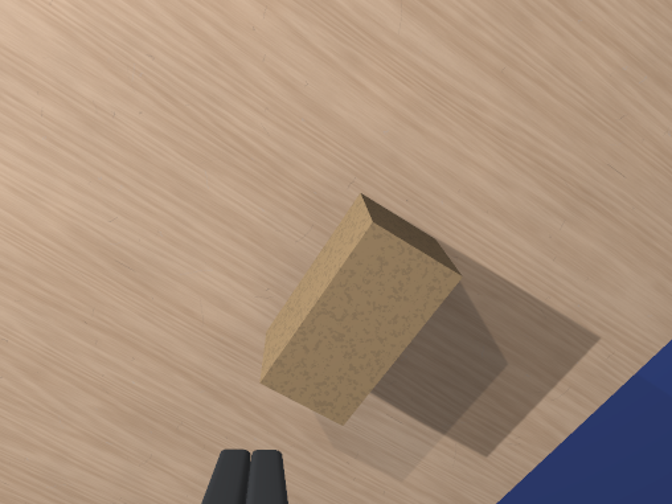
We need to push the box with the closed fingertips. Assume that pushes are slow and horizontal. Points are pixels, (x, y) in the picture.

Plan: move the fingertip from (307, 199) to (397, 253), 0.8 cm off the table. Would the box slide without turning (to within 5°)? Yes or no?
No
